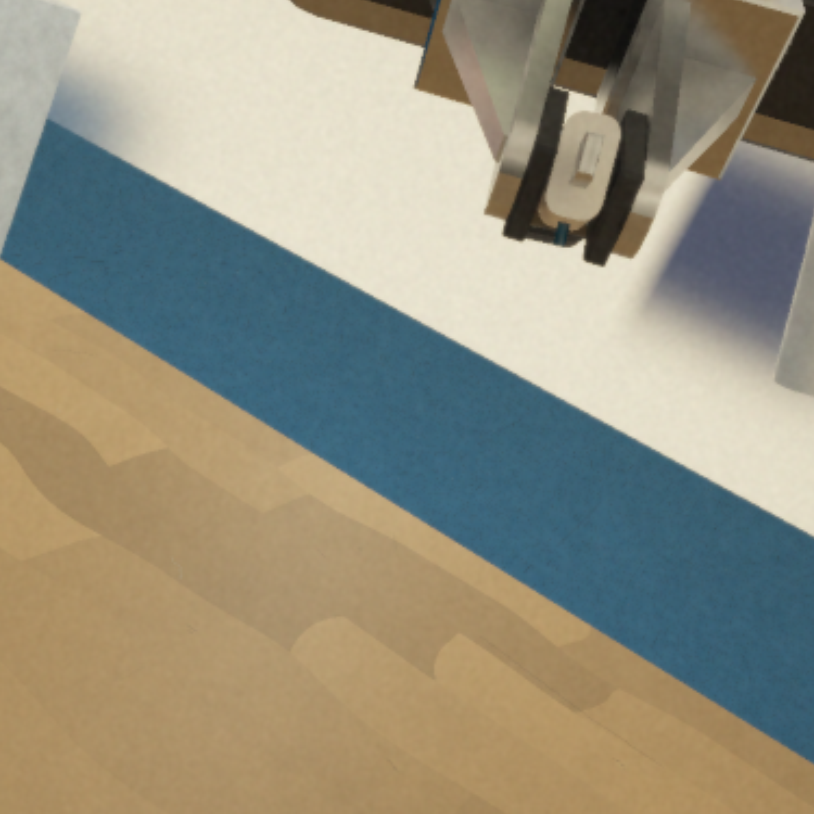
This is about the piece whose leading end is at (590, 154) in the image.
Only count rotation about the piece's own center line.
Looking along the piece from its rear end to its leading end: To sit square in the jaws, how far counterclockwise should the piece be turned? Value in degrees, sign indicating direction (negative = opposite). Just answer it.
4.1
